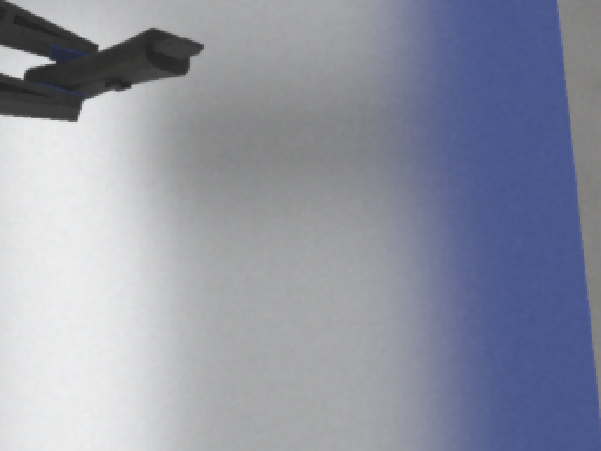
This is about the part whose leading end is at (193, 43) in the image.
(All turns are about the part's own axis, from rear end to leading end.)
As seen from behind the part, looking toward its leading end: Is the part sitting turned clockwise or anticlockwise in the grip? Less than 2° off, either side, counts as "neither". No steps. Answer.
Clockwise
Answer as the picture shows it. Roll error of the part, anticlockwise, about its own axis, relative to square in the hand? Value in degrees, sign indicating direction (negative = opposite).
19
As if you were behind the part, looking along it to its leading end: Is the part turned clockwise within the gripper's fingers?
Yes
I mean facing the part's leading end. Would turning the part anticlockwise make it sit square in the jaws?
No
